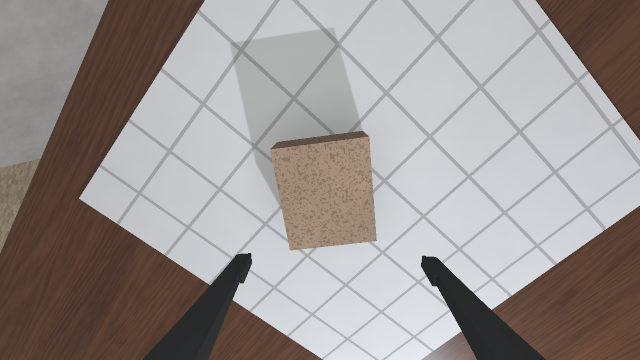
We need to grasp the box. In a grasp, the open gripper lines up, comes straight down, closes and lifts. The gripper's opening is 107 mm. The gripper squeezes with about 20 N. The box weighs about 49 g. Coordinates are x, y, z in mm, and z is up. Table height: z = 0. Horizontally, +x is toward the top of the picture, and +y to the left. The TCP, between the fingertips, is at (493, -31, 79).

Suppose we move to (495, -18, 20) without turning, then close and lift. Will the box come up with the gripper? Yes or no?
Yes
